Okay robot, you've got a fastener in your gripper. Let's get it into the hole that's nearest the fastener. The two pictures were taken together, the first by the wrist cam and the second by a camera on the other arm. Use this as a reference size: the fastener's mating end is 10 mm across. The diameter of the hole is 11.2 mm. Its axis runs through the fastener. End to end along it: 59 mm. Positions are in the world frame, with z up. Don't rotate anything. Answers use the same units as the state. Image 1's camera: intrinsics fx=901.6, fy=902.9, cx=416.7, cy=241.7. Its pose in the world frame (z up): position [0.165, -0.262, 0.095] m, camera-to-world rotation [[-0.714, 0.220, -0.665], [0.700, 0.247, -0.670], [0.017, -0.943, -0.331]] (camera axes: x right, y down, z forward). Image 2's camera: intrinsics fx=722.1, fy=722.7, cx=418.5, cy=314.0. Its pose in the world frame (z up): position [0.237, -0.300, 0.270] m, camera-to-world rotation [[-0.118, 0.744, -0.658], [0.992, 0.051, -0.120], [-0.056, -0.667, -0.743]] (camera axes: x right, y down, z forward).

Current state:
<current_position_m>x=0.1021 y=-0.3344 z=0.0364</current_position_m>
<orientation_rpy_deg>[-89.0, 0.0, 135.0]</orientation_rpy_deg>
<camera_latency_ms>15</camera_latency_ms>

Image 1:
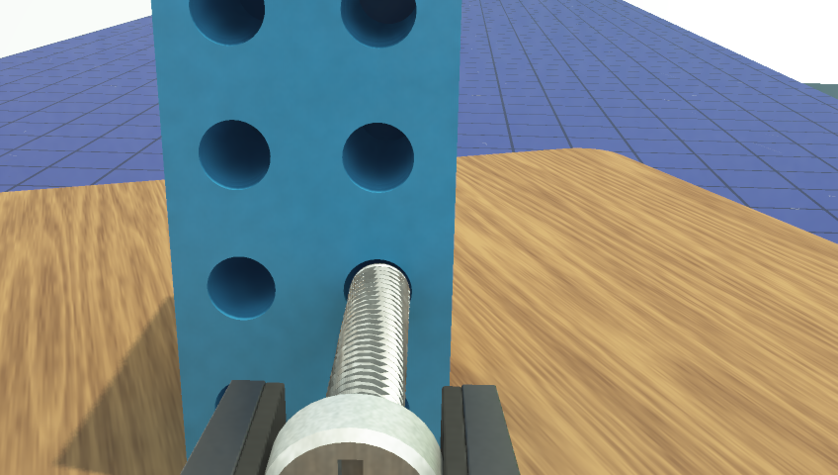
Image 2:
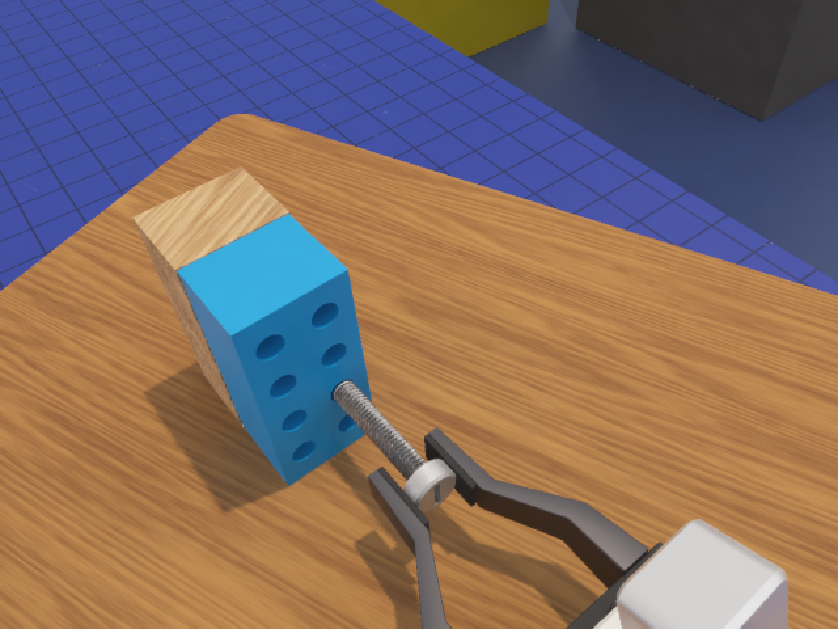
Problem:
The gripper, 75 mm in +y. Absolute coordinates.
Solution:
x=0.1021 y=-0.2594 z=0.0364

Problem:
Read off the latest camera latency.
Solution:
15 ms
